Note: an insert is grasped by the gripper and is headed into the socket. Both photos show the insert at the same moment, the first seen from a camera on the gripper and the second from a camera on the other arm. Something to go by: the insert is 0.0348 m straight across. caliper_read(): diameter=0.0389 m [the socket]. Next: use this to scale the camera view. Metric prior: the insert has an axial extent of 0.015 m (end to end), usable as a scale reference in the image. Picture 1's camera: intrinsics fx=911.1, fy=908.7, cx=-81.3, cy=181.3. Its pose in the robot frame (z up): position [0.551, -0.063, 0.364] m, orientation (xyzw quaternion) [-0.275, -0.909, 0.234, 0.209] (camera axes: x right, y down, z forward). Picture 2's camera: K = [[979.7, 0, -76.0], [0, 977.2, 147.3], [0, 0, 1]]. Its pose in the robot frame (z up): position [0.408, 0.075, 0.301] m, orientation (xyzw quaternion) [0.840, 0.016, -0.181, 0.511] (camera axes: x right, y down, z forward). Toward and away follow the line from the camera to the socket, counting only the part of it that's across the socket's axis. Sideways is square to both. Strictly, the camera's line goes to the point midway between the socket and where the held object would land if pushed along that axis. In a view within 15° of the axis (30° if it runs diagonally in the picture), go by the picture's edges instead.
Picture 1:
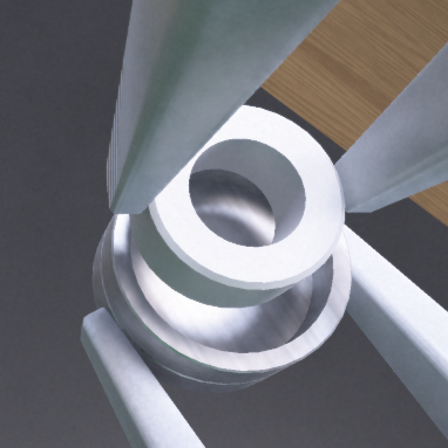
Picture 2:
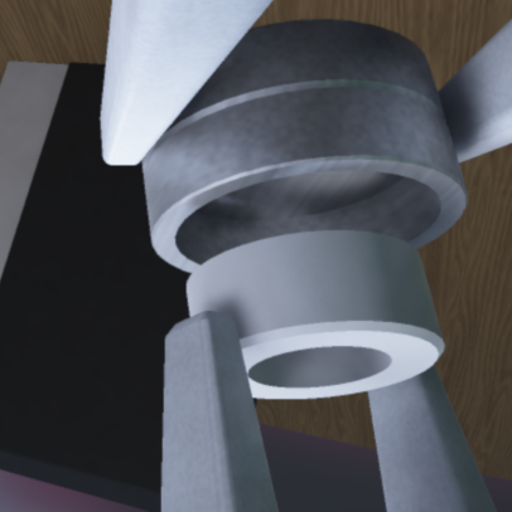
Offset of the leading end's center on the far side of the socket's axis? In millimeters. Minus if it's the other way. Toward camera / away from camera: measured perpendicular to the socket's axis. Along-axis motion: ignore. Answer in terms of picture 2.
5.6

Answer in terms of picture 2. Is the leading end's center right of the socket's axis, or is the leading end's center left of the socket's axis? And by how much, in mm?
1.9 mm left

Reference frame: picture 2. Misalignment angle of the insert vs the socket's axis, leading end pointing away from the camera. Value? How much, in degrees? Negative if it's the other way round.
1

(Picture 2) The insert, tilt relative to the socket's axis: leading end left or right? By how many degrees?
0°

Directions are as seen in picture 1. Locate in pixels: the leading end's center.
[220, 218]

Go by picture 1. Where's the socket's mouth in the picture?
[231, 253]

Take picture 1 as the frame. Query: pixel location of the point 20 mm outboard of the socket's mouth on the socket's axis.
[266, 218]

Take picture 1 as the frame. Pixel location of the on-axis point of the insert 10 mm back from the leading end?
[238, 200]

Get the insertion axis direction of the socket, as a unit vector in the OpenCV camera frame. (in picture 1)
[0.01, 0.38, 0.92]

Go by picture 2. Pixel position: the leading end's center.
[300, 277]

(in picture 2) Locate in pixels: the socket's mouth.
[303, 228]

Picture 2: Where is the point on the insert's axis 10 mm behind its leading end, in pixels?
[312, 338]

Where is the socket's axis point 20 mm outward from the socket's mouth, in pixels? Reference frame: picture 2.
[329, 354]

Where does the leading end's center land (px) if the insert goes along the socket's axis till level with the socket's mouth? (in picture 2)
[293, 243]

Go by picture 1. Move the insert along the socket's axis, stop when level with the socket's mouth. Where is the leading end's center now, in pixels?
[212, 228]

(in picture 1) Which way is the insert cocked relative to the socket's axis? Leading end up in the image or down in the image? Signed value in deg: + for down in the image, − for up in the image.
-1
